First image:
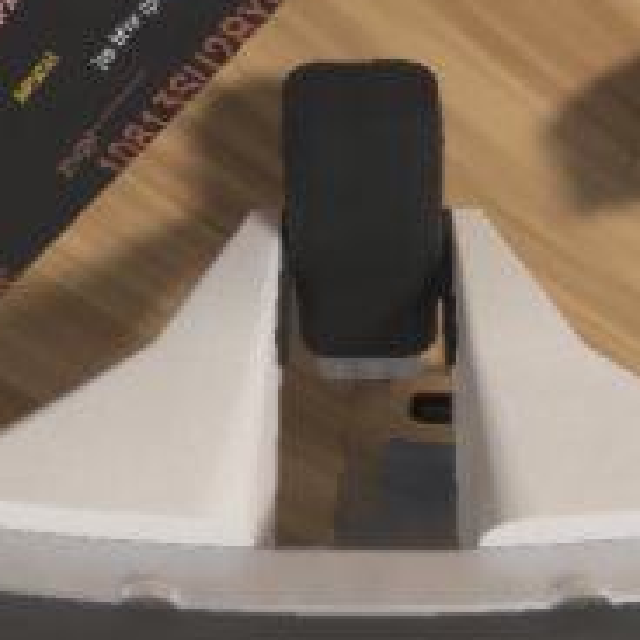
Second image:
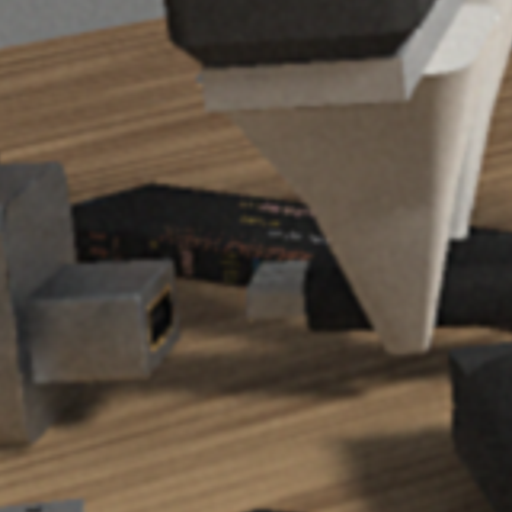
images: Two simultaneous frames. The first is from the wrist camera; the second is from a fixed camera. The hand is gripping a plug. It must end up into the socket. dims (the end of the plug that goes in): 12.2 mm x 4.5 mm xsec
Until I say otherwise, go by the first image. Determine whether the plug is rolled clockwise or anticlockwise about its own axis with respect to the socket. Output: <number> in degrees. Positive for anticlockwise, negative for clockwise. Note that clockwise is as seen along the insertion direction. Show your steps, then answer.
Across its tip, its midline runs from (319, 364) to (420, 363)
Matched to the socket, that would run from (319, 361) to (420, 367)
So it's rolled about 5° anticlockwise
So: 5
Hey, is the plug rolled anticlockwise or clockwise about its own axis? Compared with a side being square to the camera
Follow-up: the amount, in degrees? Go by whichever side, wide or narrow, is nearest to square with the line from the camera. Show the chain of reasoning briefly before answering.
Across its tip, its midline runs from (319, 364) to (420, 363)
Square to the camera, that would run from (319, 365) to (420, 362)
So it's rolled about 2° clockwise
So: clockwise, 2°
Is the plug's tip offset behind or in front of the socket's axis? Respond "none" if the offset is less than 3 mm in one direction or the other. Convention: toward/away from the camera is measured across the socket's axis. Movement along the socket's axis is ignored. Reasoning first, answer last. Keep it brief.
The first image: tip at (370, 364), socket at (459, 408)
The second image: tip at (255, 290), socket at (160, 318)
Let g be the gap along the axis, d the offset away from the first image's camera, and s the offset to the right in the first image
s ≈ -11.3 mm
In the first image it looks 4.5 mm out along the axis: 0.5 g + 0.86 d + 0.06 s = 4.5
In the second image it looks 12.7 mm out along the axis: 0.97 g + 0.07 d - 0.24 s = 12.7
Solving: g = 10.3 mm, d = 0.0 mm
So: none
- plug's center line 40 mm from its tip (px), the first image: (362, 147)
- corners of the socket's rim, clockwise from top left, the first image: (410, 390), (510, 394), (509, 427), (408, 422)
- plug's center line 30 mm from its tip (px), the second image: (478, 281)
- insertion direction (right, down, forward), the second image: [-0.99, 0.05, 0.14]
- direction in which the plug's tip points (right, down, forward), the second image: [-0.99, 0.05, 0.12]
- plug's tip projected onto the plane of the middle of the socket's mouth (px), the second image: (180, 294)
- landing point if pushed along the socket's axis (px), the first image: (370, 405)
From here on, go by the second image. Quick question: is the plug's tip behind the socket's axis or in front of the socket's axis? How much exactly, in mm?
behind, 10.9 mm
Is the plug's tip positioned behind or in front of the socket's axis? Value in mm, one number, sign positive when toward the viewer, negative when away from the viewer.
-10.9
